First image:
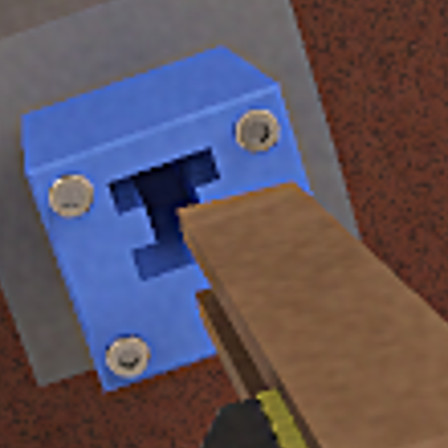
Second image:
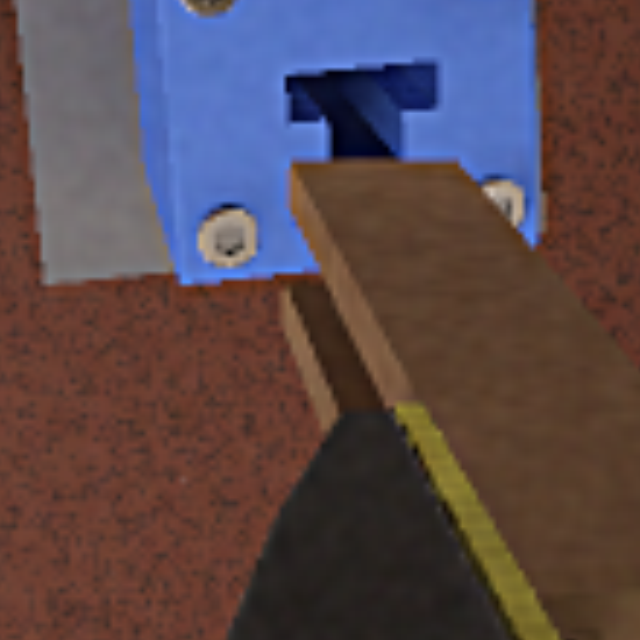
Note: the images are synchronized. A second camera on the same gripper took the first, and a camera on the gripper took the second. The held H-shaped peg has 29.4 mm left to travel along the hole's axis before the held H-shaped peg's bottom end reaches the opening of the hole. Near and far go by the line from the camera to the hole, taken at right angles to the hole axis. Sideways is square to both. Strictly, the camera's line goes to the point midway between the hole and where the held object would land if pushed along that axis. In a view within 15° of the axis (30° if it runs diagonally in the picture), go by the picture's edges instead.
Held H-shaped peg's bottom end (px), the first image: (245, 249)
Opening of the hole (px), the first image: (175, 215)
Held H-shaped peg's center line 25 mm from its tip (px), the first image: (289, 309)
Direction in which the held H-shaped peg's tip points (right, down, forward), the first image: [-0.01, -0.21, 0.98]
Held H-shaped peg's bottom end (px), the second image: (367, 240)
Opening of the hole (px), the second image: (366, 143)
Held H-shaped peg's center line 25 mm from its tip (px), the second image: (426, 338)
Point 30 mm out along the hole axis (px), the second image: (431, 224)
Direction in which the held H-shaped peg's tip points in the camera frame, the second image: [0.01, -0.25, 0.97]
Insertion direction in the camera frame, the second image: [0.00, -0.24, 0.97]
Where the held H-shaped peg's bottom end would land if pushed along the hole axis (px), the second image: (313, 158)
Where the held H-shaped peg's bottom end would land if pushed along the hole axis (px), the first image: (209, 196)
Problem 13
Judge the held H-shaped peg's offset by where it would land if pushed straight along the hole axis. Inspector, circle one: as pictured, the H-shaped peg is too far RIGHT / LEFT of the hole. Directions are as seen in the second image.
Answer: Left
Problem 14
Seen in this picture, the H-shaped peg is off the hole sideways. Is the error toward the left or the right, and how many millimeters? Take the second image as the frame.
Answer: Toward the left, 6 mm
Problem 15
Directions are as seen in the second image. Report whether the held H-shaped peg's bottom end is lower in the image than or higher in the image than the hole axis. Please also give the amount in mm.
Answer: 2 mm lower
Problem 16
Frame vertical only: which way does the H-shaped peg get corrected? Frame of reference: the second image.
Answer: Toward the top
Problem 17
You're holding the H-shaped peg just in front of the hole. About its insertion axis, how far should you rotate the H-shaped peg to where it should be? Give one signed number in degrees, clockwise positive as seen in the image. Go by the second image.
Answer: -6°
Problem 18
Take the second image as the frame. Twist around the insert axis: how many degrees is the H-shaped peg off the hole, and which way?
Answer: 6°, clockwise
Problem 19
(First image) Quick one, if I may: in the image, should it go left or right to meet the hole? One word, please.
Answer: left
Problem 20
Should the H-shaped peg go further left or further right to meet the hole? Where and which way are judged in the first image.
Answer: left
